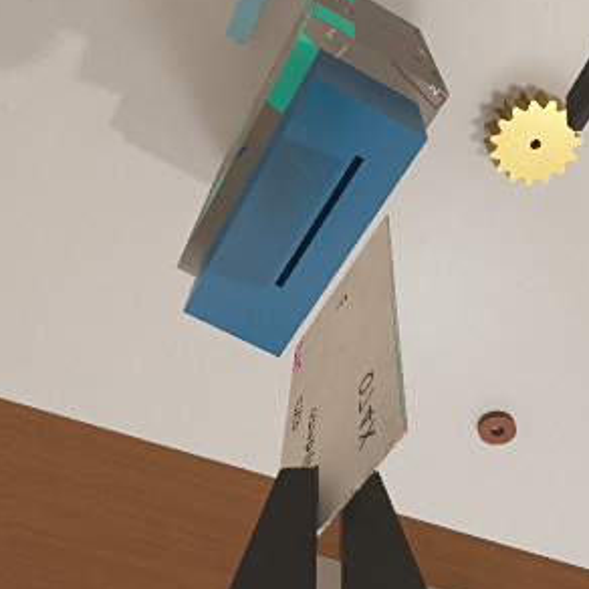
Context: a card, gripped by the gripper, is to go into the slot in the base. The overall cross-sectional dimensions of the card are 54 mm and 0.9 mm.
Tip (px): (339, 284)
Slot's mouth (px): (316, 225)
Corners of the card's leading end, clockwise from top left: (383, 217), (386, 219), (300, 344), (297, 343)
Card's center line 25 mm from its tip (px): (337, 333)
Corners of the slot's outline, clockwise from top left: (356, 154), (364, 159), (281, 288), (274, 284)
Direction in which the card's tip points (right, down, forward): [0.09, -0.47, 0.88]
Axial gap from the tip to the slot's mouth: 29.6 mm
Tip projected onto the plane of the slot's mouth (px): (340, 238)
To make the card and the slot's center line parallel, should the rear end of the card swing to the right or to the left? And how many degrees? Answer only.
1 degree right
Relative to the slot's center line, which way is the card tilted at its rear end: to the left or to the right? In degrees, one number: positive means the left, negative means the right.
1
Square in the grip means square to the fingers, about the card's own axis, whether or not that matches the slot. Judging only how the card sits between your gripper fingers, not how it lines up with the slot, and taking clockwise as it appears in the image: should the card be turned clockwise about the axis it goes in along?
No
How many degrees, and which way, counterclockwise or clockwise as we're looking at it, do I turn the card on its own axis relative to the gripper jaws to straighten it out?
29 degrees counterclockwise
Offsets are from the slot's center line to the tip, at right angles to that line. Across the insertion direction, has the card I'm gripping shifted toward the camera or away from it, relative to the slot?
It has shifted away from the camera.
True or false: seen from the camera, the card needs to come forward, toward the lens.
True
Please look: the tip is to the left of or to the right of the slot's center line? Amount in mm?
8.2 mm right
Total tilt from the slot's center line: 1 degree
